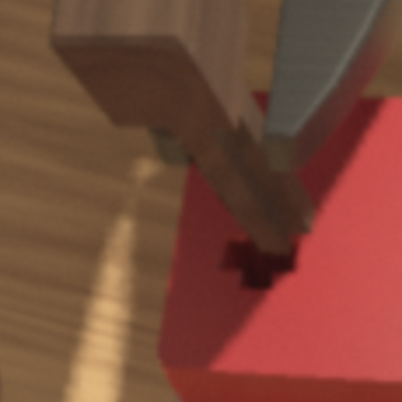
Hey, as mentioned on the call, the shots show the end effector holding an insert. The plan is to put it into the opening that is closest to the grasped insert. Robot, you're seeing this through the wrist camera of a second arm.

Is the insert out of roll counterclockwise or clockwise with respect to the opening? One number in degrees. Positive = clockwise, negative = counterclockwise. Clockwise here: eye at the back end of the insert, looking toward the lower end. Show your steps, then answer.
Across its lower end, its midline runs from (250, 219) to (310, 221)
Matched to the opening, that would run from (250, 219) to (310, 221)
So it's rolled about 0°
Answer: 0
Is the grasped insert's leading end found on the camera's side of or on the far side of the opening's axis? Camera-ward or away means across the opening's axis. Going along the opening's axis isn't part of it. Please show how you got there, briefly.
Lower end at (280, 220), opening at (259, 254)
Gap along the axis ≈ 6.6 mm
Pushed straight in, it lands at (285, 237)
Its miss has a component of 9.6 px away from the camera
Scale that way ≈ 4.94 px/mm
Offset = 9.6 / 4.94 = 1.9 mm
Answer: Far side
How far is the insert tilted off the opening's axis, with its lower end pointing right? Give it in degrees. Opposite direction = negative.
6
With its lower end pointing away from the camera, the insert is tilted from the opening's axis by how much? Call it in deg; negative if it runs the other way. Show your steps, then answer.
If it were straight, the insert would be seen about 28° from end-on
It's seen about 22° from end-on
Its back end leans 28 - 22 = 6° towards the camera, so its lower end points away from the camera
Answer: 6
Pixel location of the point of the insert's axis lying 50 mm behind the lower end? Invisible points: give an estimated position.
(212, 115)
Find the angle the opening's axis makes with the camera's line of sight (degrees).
27°
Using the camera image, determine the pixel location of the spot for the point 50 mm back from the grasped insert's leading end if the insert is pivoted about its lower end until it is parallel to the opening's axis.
(236, 69)
